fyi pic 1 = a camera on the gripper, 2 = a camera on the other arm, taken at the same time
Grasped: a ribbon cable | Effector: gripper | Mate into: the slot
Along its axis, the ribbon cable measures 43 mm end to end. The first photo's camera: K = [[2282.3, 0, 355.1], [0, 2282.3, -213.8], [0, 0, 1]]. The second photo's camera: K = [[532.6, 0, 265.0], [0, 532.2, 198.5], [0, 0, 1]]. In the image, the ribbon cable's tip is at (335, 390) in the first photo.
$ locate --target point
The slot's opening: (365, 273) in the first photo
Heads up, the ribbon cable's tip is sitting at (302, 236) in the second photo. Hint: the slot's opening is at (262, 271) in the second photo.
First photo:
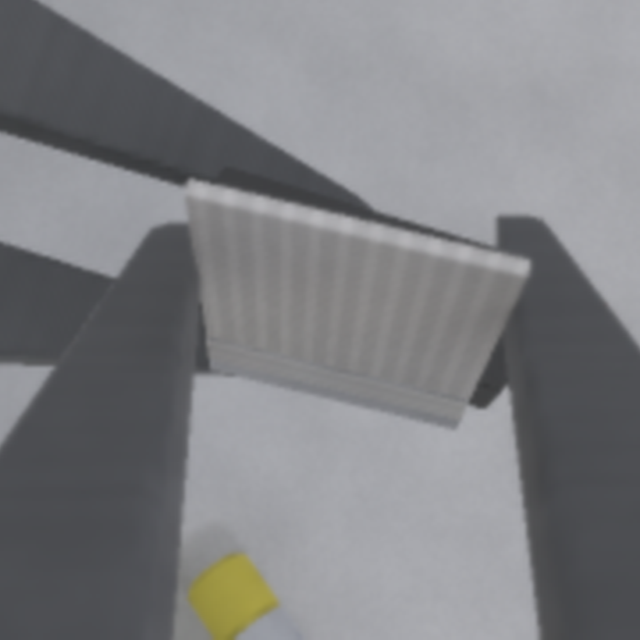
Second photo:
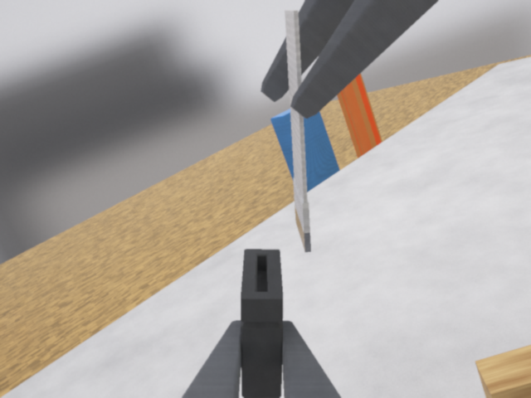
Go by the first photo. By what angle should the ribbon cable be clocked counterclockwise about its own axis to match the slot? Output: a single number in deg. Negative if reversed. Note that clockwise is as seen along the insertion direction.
-3
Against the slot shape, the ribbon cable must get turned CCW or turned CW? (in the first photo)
CW
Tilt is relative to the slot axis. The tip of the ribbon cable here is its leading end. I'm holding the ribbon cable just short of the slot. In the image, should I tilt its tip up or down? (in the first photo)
Up
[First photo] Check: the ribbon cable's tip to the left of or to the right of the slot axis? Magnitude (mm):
2.0 mm left
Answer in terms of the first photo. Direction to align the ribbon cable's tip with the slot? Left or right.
right
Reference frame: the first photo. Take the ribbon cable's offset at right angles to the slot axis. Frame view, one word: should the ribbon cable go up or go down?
up
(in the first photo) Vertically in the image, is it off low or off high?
Low
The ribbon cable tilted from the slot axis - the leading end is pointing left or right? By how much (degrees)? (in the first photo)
1° left
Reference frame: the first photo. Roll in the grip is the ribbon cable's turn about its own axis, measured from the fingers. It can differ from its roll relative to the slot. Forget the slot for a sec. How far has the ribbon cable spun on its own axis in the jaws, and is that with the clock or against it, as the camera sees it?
14 degrees with the clock
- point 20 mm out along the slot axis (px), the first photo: (371, 226)
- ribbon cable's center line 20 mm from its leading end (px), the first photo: (343, 328)
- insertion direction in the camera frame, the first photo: [-0.01, 0.33, 0.94]
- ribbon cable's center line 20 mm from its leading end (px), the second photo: (297, 139)
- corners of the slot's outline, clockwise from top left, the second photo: (257, 254), (266, 254), (267, 291), (256, 291)
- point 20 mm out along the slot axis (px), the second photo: (262, 179)
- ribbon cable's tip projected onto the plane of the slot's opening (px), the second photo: (301, 270)
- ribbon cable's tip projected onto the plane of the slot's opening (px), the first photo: (334, 400)
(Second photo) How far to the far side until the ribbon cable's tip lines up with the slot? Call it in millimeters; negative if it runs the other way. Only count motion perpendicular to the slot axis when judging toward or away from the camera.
-0.7
